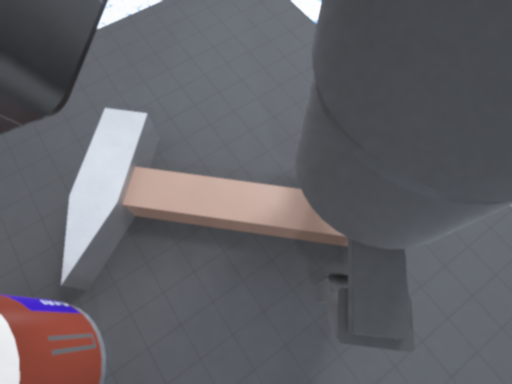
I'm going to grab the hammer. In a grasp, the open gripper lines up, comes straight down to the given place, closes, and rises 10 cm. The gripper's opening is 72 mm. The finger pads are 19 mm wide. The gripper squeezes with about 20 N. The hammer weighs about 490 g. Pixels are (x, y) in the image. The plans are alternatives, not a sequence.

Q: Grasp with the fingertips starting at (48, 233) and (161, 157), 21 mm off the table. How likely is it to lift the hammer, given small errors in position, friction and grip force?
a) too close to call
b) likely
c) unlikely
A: a

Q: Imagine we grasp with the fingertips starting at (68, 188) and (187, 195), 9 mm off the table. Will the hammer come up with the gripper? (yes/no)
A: no
